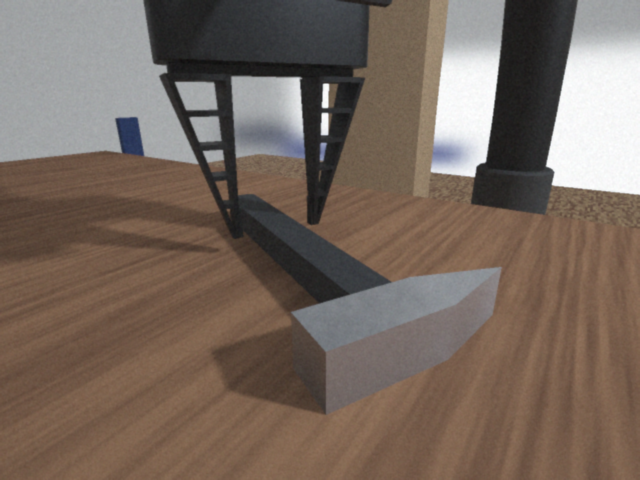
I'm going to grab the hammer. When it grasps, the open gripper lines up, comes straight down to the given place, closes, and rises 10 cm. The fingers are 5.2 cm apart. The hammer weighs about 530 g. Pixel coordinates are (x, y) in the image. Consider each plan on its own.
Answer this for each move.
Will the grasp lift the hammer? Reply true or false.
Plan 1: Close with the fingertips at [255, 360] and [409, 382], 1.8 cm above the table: false
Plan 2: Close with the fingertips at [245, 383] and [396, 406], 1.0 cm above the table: false
